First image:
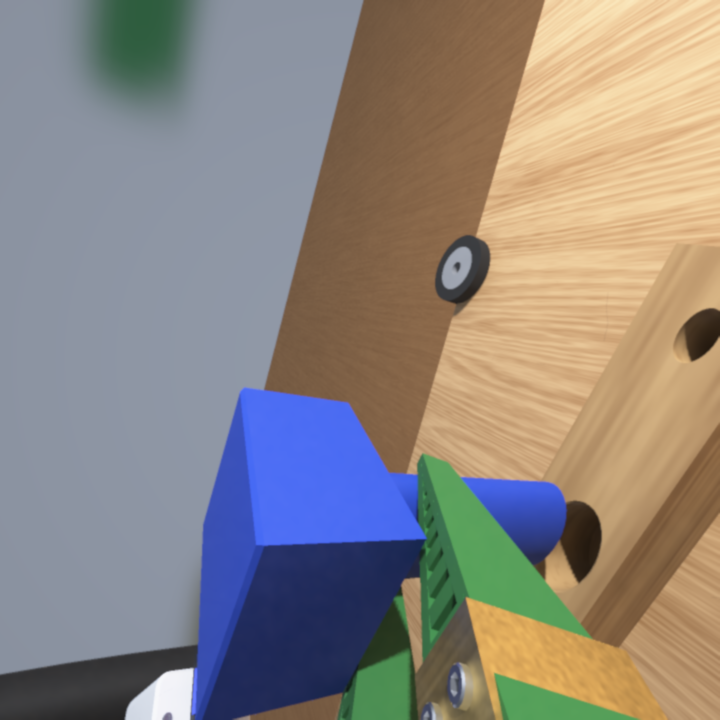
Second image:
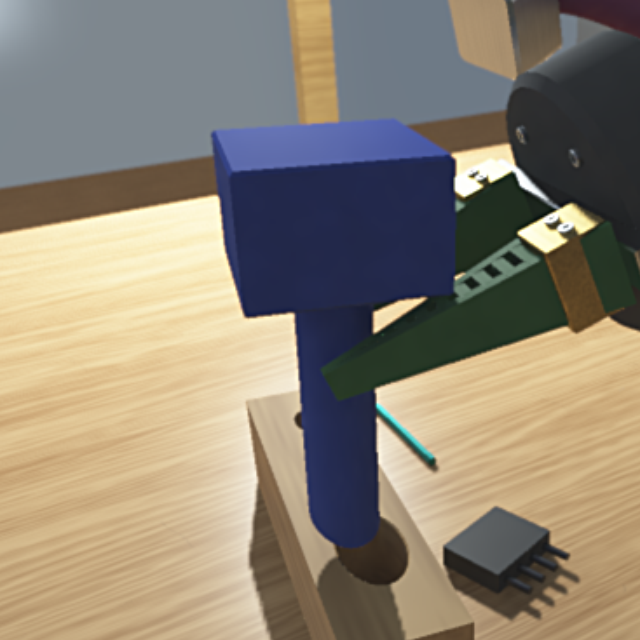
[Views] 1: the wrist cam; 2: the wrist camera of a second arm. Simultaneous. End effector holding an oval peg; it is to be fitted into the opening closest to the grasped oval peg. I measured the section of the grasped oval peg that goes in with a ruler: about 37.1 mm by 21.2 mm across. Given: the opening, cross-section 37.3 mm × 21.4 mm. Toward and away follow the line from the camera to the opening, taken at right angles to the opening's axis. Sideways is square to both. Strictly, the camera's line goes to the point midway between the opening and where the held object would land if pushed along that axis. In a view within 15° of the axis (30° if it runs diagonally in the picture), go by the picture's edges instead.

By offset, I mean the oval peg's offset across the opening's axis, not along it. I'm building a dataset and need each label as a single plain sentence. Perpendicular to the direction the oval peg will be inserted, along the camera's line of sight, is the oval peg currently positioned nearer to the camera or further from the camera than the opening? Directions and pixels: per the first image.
It is positioned further from the camera.
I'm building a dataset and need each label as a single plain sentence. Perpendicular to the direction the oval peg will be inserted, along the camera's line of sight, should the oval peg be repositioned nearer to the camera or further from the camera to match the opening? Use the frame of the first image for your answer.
It should be repositioned nearer to the camera.
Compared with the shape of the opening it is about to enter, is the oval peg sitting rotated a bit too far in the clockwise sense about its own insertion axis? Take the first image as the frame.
Yes
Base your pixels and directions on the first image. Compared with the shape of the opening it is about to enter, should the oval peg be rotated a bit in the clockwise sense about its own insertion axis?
No
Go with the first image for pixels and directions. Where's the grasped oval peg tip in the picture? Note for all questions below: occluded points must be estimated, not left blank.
(533, 524)
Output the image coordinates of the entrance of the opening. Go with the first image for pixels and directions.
(564, 546)
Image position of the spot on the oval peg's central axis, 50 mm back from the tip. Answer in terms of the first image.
(429, 526)
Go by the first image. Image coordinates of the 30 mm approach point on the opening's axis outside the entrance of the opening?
(508, 546)
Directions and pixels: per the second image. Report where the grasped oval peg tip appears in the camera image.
(343, 513)
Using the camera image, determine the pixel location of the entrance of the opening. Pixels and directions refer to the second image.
(370, 546)
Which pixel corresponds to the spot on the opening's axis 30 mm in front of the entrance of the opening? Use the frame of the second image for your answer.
(364, 466)
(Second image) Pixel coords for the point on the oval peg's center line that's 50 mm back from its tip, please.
(336, 369)
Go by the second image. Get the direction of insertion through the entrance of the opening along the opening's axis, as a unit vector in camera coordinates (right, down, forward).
[0.05, 0.90, 0.44]
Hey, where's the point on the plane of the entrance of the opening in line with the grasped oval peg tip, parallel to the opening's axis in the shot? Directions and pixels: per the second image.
(346, 544)
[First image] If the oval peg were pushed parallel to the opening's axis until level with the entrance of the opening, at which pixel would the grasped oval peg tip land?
(555, 525)
